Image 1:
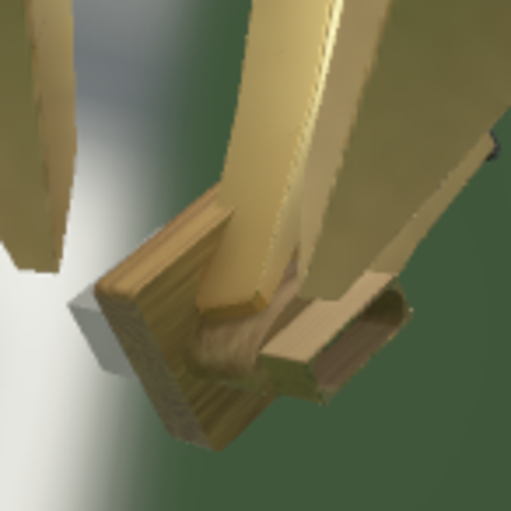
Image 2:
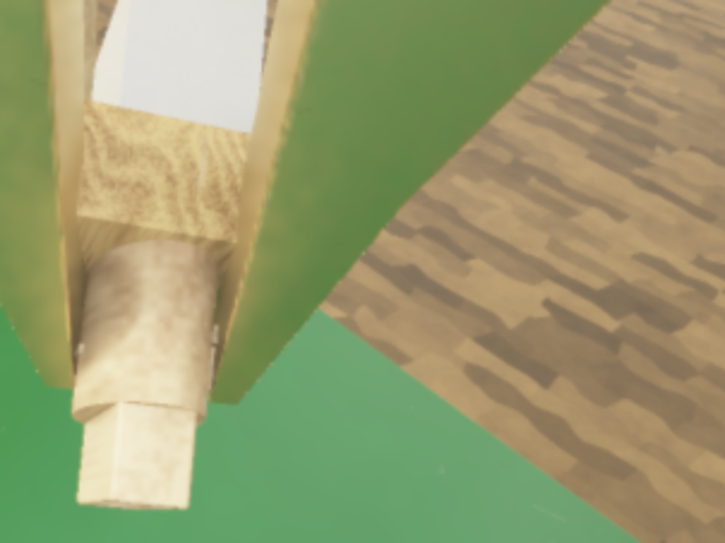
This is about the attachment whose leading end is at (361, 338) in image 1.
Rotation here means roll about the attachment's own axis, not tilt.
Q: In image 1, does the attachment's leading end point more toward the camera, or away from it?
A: Toward

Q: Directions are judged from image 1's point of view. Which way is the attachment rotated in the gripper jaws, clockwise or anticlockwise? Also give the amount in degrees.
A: Clockwise, 12 deg
